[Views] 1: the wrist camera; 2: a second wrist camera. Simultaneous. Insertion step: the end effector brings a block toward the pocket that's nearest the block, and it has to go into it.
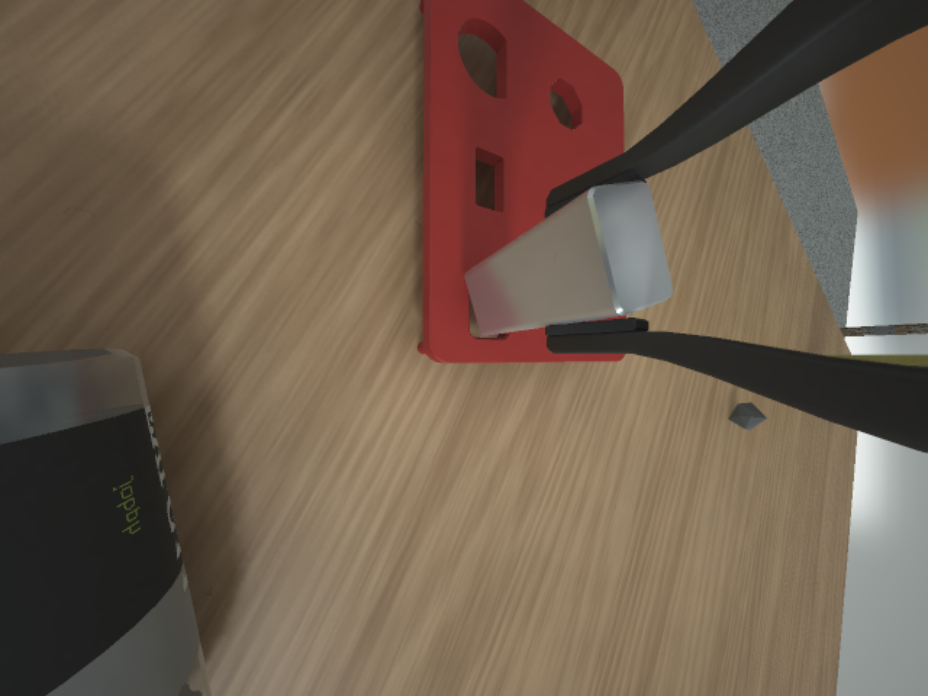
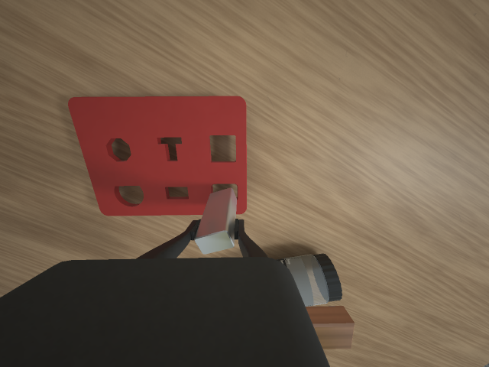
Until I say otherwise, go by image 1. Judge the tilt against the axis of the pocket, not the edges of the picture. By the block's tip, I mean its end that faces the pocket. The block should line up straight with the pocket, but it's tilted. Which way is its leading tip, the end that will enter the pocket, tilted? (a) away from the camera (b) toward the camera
a
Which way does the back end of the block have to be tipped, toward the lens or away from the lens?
Away from the lens
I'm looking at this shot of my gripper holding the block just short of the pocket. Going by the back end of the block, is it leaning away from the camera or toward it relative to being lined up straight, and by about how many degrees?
Toward the camera, 8°
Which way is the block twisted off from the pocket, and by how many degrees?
Counterclockwise, 17°
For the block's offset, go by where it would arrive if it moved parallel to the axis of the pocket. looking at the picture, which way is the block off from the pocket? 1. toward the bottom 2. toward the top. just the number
2
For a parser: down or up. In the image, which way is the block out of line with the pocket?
up
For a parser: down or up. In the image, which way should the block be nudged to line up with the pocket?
down
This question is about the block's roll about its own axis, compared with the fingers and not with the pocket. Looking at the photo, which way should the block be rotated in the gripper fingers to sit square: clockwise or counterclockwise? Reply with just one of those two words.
clockwise
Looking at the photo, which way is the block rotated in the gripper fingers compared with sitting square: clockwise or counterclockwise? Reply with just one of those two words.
counterclockwise
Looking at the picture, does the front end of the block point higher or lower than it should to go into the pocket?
lower
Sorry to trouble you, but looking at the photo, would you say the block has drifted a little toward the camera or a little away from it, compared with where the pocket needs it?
toward
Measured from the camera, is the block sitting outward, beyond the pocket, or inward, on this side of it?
Inward
